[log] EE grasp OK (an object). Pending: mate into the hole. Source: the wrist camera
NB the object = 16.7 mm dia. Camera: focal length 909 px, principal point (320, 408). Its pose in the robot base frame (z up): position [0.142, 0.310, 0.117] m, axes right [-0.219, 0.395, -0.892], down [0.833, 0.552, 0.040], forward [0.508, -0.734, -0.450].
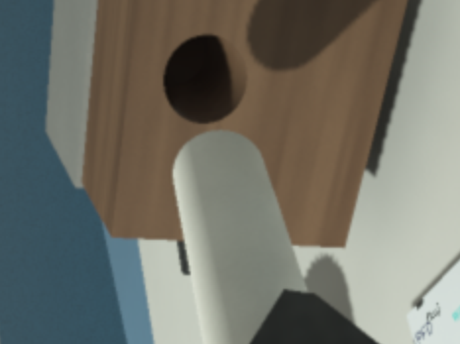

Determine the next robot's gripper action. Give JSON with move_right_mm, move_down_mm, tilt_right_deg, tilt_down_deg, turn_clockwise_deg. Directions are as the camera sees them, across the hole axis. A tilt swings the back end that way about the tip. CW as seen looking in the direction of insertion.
{"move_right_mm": 6.5, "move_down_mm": -8.4, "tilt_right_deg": 11, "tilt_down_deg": -6, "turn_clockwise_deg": 0}
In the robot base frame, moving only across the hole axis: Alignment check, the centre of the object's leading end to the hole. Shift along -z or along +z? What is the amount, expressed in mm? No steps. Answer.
-z, 4.3 mm
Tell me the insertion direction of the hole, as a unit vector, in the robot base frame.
[0.00, -1.00, 0.00]
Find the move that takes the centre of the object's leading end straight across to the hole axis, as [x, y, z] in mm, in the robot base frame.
[-9.7, 0.0, -4.3]
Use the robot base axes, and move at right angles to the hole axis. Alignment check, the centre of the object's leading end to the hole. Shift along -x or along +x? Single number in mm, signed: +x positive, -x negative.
-9.7
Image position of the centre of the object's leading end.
(219, 173)
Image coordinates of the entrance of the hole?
(206, 80)
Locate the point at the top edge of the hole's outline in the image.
(202, 34)
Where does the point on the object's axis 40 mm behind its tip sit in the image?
(252, 301)
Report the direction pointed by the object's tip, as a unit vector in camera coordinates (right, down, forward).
[-0.20, -0.67, 0.72]
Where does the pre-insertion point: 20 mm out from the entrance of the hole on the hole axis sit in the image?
(239, 111)
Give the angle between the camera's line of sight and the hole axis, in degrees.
23.3°
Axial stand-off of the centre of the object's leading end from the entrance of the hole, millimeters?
26.4 mm
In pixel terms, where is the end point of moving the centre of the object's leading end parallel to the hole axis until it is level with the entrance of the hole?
(178, 126)
